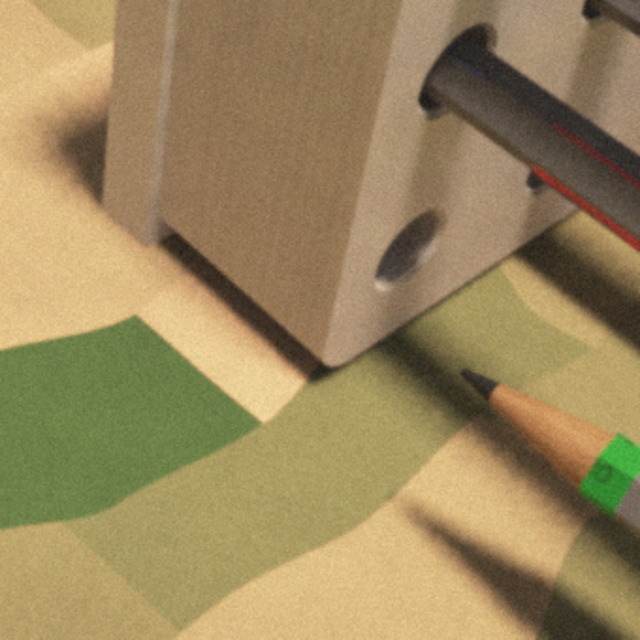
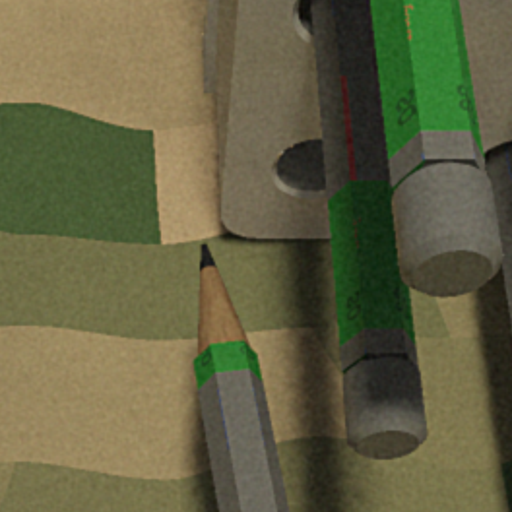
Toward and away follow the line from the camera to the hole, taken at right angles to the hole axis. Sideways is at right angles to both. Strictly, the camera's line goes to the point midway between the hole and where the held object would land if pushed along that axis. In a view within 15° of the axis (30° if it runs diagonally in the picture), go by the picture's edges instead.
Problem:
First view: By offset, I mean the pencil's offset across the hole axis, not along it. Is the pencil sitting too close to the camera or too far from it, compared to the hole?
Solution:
Too close

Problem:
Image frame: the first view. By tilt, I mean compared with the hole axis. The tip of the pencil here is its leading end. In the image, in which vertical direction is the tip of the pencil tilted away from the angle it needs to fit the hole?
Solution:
Down

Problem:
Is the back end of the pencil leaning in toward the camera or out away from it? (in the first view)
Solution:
away

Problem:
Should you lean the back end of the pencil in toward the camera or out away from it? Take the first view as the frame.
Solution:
toward

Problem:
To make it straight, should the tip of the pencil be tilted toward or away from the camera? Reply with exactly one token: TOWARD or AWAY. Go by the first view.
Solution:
AWAY

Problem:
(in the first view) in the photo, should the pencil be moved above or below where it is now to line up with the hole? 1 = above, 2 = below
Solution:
1

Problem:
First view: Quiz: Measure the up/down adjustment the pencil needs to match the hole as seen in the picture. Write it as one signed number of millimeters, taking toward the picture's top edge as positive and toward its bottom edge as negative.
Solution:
+7.7 mm
